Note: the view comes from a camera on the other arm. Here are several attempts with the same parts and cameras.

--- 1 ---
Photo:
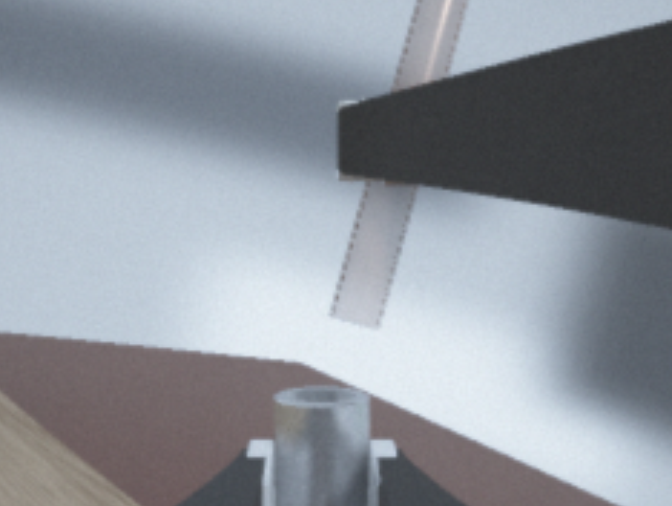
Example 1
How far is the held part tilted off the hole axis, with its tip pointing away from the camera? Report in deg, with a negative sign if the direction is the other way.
-8

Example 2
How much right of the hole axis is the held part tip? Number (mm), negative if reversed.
6.5

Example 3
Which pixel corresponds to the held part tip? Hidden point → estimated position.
x=353, y=323

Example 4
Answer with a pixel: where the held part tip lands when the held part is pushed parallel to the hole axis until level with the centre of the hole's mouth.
x=353, y=395

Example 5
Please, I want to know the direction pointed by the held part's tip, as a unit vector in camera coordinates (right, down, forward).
[-0.27, 0.96, 0.07]

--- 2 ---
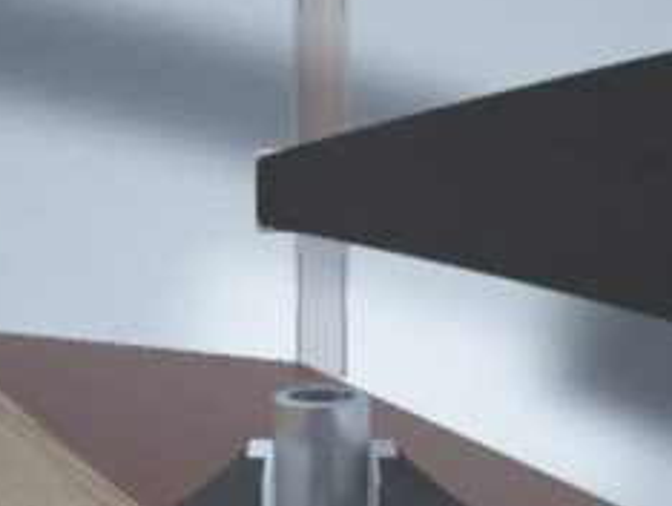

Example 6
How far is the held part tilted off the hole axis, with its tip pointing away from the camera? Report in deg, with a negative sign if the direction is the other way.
0

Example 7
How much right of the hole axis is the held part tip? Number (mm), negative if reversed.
0.0

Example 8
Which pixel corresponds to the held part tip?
x=321, y=375

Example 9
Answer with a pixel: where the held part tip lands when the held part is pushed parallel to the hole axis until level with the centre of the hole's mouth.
x=321, y=395

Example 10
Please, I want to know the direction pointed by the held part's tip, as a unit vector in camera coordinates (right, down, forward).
[0.00, 0.98, 0.21]
